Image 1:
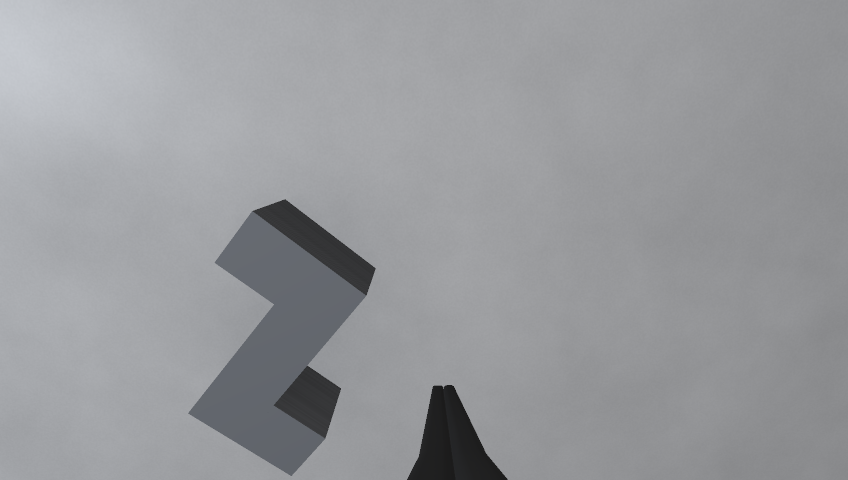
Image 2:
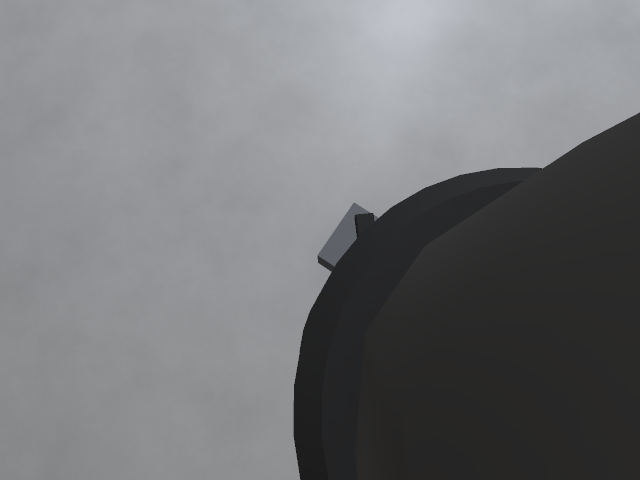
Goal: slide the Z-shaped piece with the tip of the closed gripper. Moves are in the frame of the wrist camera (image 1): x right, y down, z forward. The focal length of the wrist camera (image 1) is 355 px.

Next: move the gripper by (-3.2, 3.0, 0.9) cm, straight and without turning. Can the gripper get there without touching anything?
Yes.

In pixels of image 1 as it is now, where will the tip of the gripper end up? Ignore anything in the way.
(360, 464)
